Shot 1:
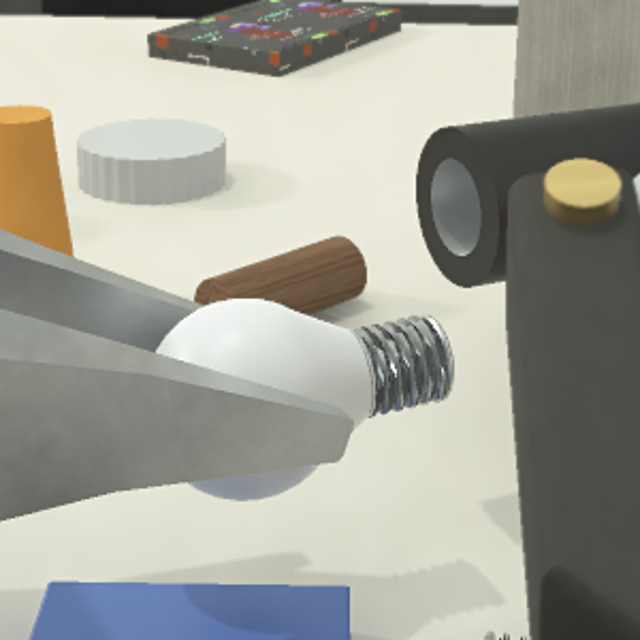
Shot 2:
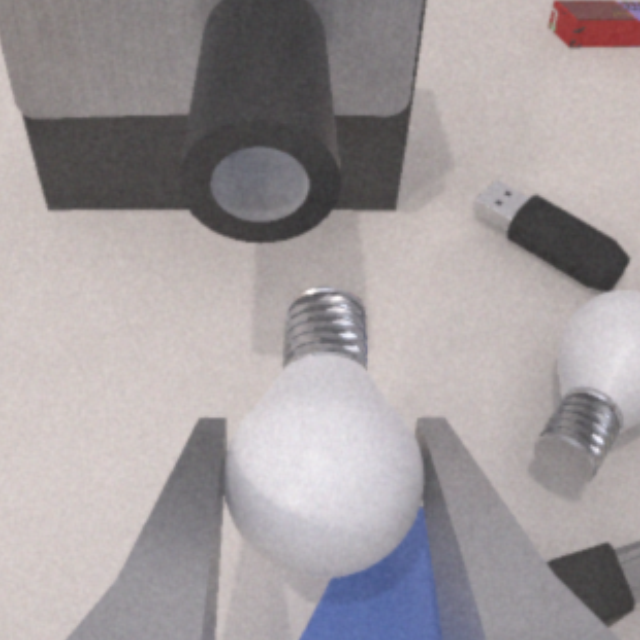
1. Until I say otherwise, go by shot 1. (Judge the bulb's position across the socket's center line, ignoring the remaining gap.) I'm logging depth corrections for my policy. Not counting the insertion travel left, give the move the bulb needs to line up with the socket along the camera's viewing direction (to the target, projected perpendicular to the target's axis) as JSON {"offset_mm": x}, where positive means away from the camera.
{"offset_mm": 1.8}

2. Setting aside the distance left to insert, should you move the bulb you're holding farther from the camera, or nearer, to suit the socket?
Farther

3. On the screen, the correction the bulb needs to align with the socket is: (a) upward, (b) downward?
(a) upward

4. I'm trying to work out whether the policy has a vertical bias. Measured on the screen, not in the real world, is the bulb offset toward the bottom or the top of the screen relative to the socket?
Bottom

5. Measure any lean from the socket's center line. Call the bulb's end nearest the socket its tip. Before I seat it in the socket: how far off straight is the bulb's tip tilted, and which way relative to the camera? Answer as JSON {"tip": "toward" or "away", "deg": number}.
{"tip": "toward", "deg": 3}

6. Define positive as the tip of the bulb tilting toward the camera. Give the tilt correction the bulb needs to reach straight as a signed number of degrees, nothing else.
-3
